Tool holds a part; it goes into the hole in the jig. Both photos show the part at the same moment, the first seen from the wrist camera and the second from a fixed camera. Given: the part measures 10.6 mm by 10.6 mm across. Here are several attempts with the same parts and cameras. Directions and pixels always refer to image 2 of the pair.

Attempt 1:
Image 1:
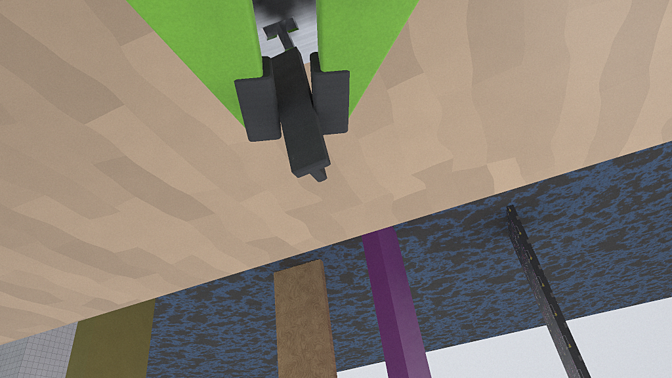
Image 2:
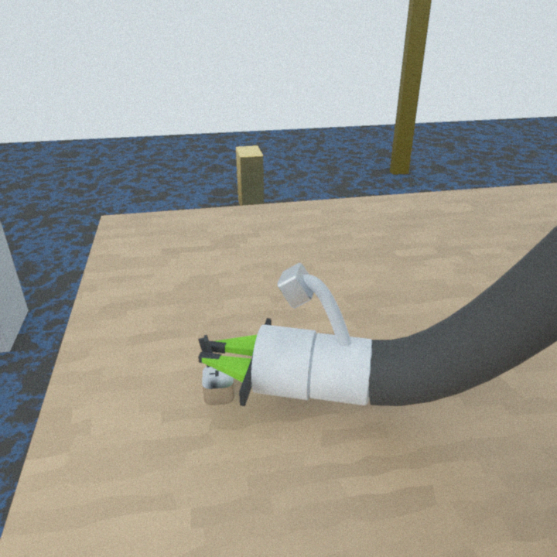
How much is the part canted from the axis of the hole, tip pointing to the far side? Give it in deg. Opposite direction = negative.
3
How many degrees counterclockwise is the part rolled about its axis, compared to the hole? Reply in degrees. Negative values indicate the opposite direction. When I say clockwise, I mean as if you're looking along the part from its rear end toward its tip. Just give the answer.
5
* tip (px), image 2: [211, 366]
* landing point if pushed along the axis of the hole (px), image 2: [212, 373]
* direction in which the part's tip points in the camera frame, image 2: [0.15, 0.81, 0.56]

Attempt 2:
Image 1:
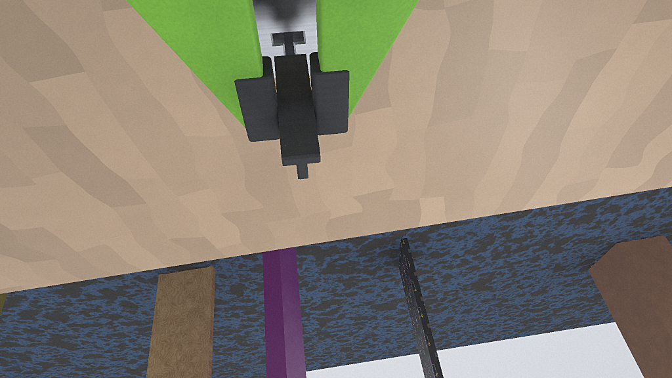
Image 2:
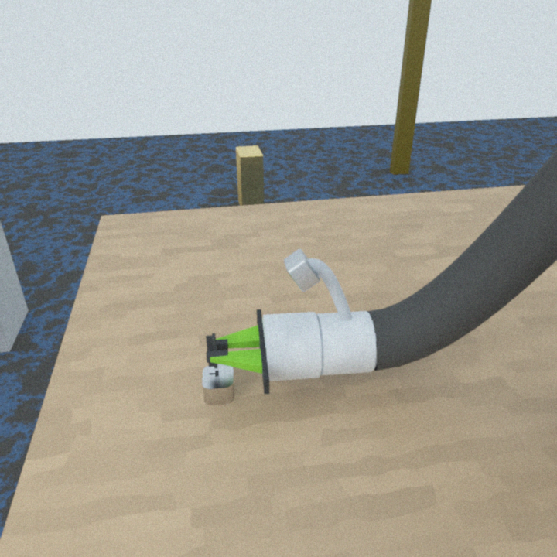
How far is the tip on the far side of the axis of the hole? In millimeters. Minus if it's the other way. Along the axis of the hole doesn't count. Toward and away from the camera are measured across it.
0.0
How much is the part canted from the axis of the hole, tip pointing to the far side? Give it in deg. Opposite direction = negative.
0
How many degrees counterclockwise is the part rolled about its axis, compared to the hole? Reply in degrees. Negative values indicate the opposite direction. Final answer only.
0
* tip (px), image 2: [213, 366]
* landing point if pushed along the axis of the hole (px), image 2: [213, 373]
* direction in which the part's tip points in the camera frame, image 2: [0.00, 0.86, 0.50]
